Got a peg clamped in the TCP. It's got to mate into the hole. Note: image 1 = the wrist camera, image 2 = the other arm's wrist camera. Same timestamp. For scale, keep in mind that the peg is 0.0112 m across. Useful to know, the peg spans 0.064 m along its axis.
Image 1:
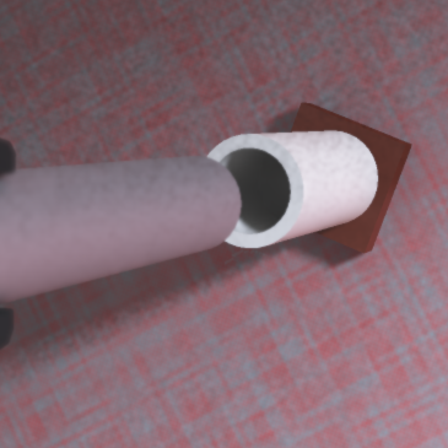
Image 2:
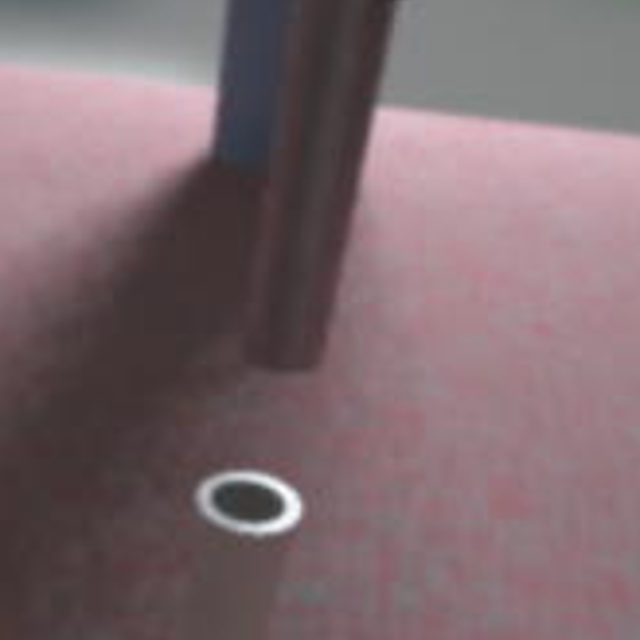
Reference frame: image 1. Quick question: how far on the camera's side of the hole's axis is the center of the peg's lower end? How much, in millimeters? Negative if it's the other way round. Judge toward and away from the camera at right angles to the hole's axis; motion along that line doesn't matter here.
+2.2
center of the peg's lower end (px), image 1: [196, 203]
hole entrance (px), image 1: [249, 190]
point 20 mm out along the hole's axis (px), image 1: [191, 200]
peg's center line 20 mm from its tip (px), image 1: [119, 216]
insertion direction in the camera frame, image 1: [0.23, 0.01, 0.97]
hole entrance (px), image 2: [248, 501]
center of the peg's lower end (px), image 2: [282, 355]
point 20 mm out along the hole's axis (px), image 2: [268, 385]
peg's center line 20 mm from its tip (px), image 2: [308, 212]
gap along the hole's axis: 23.9 mm
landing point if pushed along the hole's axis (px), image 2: [257, 495]
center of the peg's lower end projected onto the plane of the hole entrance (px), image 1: [265, 191]
